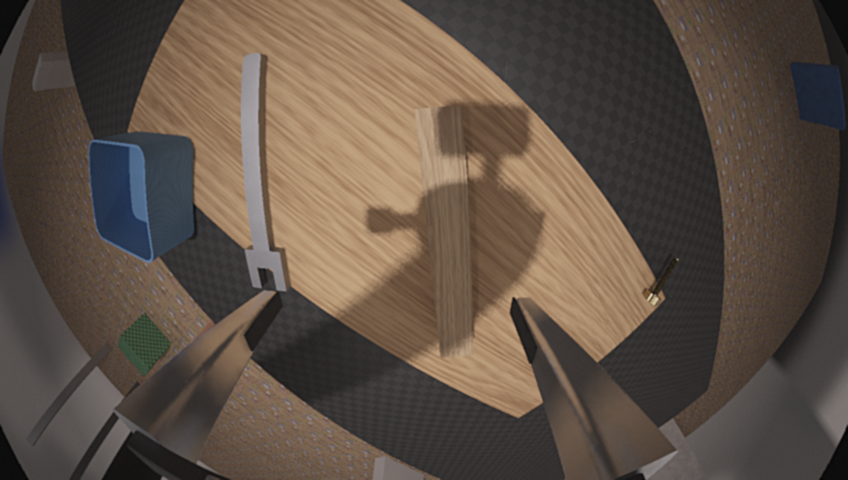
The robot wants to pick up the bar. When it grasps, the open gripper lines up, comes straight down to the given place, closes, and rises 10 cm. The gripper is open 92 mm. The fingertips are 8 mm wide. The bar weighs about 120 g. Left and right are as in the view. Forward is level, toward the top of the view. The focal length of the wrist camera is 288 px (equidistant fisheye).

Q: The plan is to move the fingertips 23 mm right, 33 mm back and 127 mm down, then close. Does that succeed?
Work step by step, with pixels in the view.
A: Open fingertips: (382, 247) and (492, 249)
Their height above the table: 11 mm
Way in: clear.
The fingers overlap it by 18 mm from their tips.
Width at the pads: 32 mm
Once gripped, the pads press on it about 5° from head-on.
Weight: about 120 g
Center of mass: (449, 247), 2 mm horizontally from the middle of where it's gripped
The pads can hold that.
Answer: Yes
